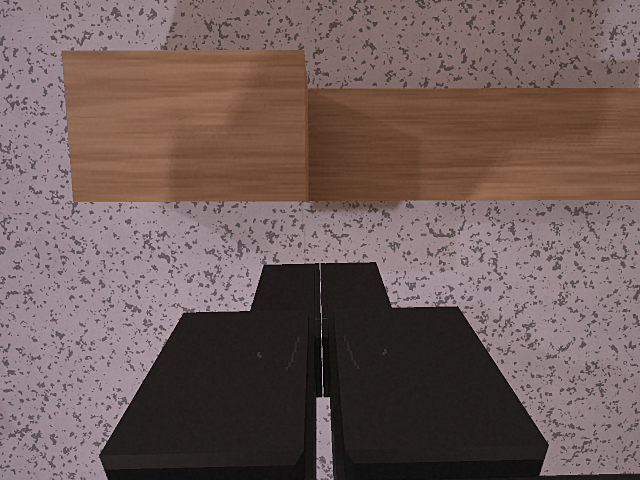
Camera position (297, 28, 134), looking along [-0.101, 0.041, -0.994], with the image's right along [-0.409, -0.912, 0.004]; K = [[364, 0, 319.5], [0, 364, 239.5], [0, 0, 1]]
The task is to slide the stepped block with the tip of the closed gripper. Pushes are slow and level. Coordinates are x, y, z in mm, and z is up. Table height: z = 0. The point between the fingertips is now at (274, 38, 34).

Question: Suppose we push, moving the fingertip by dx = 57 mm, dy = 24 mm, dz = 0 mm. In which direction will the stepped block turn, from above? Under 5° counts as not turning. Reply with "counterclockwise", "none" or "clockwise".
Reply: clockwise

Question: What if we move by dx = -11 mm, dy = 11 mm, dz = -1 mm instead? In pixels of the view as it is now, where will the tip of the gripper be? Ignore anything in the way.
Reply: (300, 337)

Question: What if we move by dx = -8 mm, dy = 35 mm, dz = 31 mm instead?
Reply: (179, 428)

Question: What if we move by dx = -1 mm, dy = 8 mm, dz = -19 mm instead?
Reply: (298, 285)
